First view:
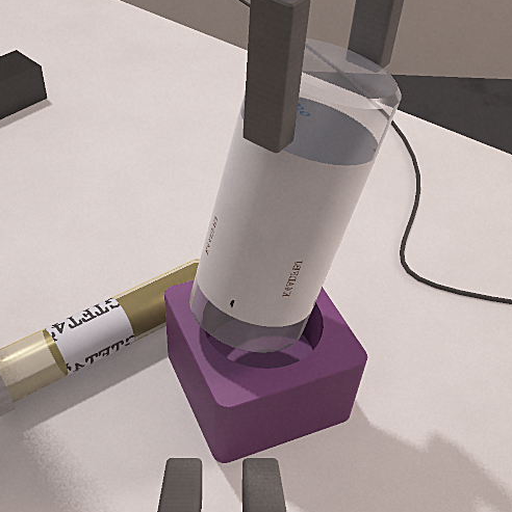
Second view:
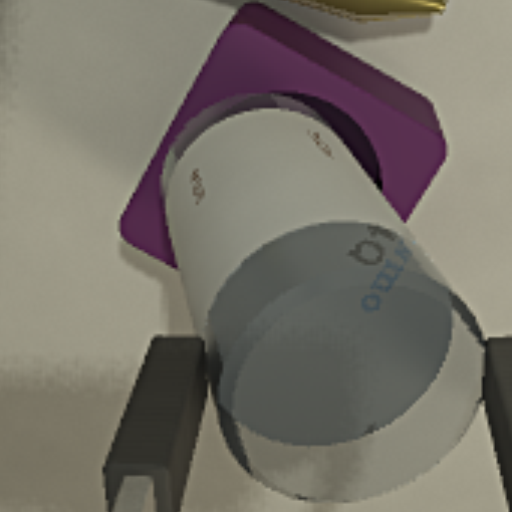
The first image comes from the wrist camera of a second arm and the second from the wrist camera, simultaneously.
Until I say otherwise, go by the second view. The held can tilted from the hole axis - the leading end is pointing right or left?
left
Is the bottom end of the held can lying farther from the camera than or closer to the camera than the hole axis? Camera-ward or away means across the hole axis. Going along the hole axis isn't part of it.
closer
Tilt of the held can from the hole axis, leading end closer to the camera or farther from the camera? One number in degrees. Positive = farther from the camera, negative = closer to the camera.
-1
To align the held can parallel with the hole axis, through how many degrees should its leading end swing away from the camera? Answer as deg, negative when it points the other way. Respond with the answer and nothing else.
+1
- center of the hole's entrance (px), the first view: (262, 320)
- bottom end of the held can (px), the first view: (246, 315)
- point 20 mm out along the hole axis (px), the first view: (266, 283)
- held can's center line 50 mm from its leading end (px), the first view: (285, 200)
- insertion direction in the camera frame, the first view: [-0.04, 0.63, 0.77]
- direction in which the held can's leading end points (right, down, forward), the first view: [-0.24, 0.73, 0.64]
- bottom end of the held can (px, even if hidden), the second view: (253, 180)
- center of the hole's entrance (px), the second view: (285, 186)
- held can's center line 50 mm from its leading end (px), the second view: (298, 273)
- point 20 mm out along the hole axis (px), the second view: (280, 213)
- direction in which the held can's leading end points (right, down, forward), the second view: [-0.26, -0.33, 0.91]
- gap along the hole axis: 7 mm
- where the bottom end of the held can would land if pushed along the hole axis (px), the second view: (256, 172)
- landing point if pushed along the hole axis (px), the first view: (245, 326)
